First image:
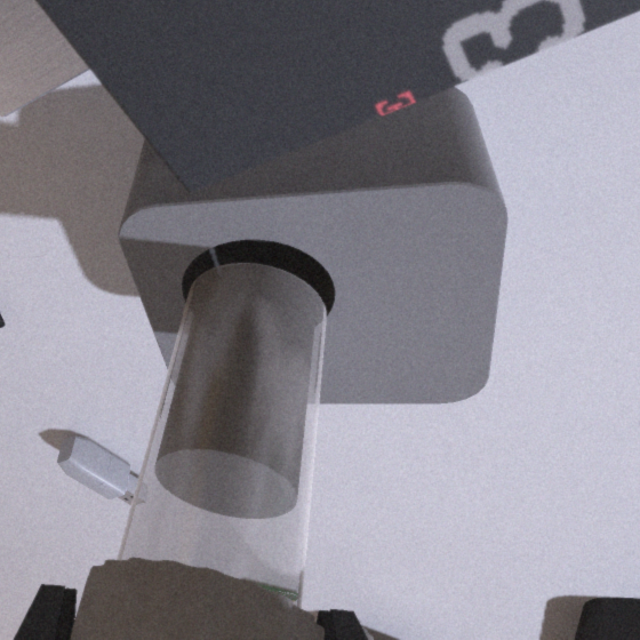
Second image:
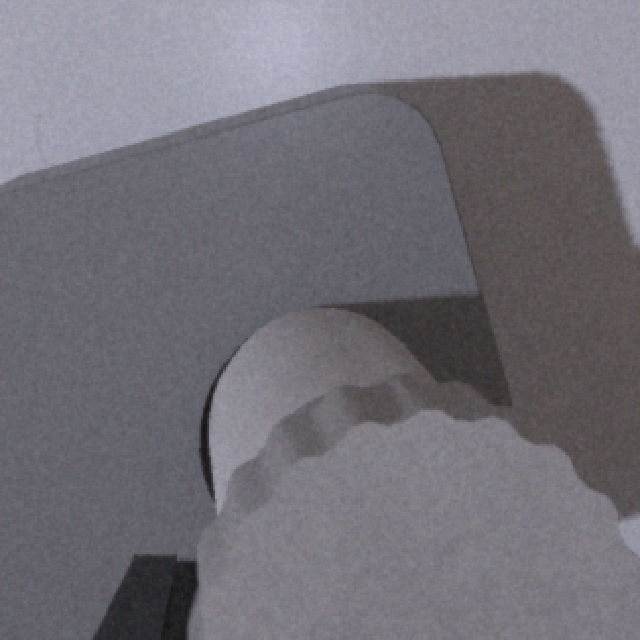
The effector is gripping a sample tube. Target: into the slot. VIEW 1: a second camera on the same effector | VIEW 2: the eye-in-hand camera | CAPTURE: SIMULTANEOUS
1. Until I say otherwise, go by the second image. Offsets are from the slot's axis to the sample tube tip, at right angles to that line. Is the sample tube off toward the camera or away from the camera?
toward the camera
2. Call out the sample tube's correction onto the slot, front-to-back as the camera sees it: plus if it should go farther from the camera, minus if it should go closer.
+2 mm
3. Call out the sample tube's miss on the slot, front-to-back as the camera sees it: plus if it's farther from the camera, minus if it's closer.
-2 mm
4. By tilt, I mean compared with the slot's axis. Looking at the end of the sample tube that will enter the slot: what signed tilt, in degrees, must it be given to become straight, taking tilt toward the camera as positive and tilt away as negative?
2°
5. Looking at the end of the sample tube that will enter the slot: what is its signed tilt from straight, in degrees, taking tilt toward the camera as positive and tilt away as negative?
-2°
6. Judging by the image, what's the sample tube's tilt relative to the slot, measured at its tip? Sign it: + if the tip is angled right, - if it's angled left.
-5°
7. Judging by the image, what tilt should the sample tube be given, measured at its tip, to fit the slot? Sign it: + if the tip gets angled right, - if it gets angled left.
5°
